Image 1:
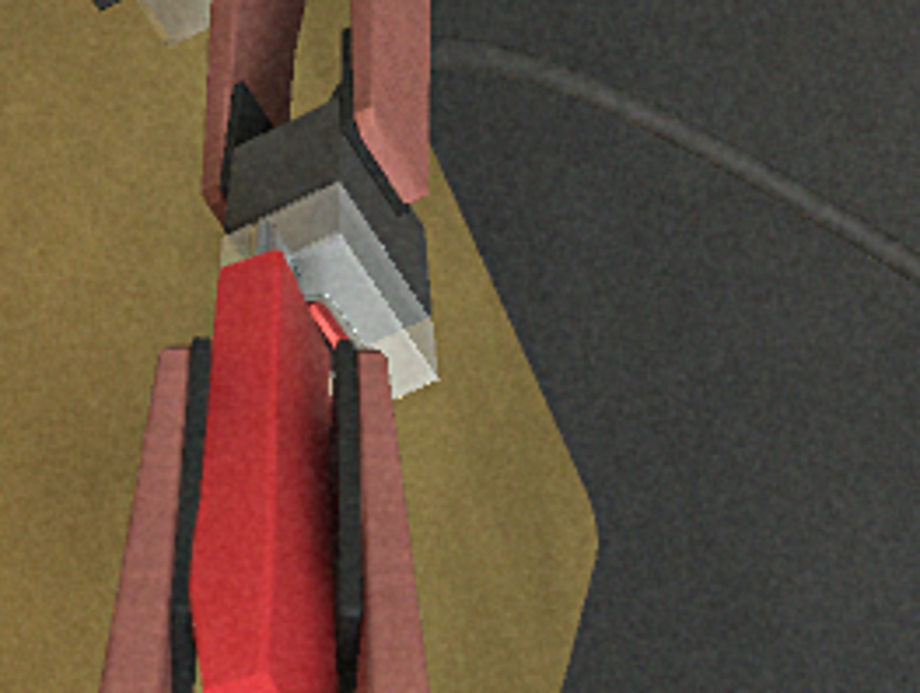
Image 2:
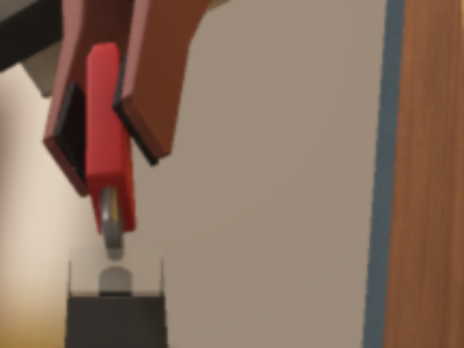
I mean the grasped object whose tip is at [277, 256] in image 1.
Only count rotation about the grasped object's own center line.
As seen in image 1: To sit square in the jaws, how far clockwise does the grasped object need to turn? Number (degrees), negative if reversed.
23
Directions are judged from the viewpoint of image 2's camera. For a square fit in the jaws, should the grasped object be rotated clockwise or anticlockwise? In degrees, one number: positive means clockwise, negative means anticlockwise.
-23
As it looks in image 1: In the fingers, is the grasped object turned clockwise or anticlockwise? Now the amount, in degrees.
anticlockwise, 23 degrees
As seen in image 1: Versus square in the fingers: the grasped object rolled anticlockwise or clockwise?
anticlockwise
